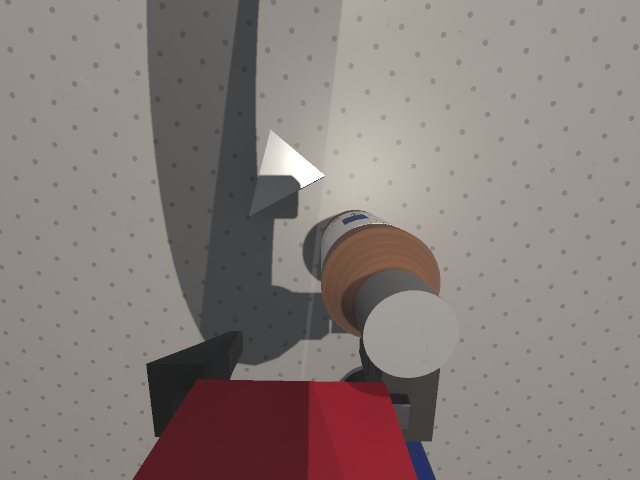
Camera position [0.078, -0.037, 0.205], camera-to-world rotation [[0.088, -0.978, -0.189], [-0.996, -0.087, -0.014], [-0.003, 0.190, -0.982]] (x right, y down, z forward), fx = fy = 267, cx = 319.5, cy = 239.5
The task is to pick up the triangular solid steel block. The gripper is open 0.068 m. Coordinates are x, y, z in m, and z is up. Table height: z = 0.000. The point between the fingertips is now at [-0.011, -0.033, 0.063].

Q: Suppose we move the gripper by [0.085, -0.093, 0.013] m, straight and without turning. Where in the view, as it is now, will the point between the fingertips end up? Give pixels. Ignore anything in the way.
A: [504, 212]

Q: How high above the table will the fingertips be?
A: 0.076 m

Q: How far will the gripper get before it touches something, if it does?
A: About 0.013 m
